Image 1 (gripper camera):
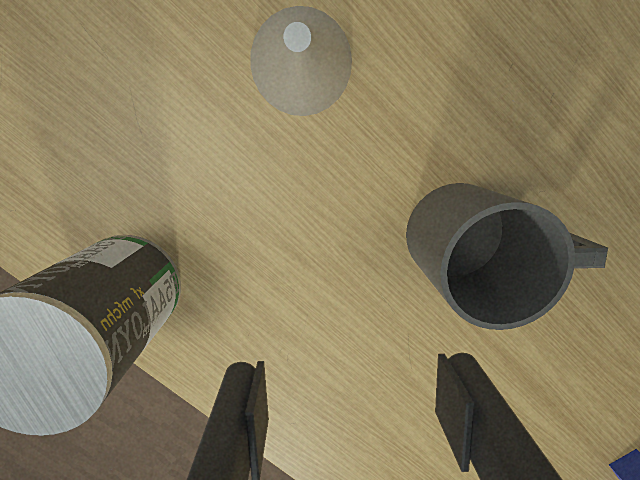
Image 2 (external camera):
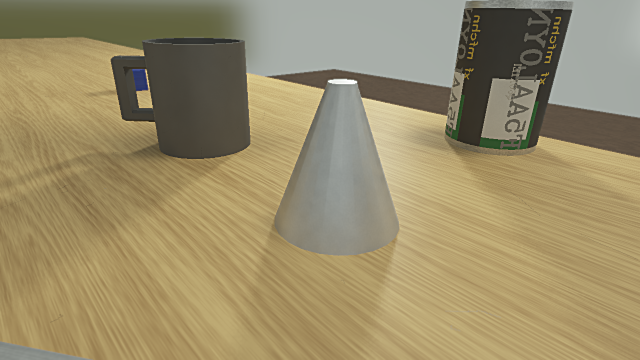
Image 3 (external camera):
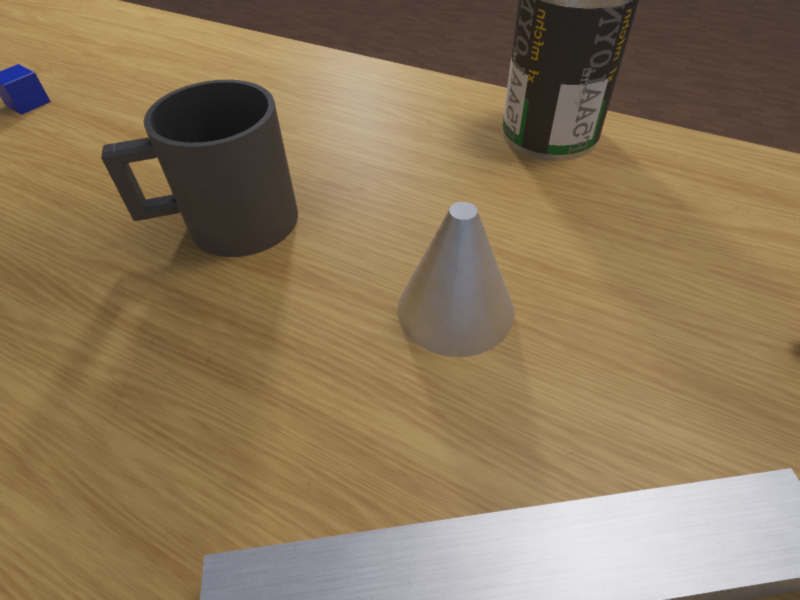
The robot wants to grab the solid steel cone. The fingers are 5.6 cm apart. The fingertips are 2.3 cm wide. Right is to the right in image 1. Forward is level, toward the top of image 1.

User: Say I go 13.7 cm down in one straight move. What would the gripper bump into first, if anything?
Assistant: Nothing
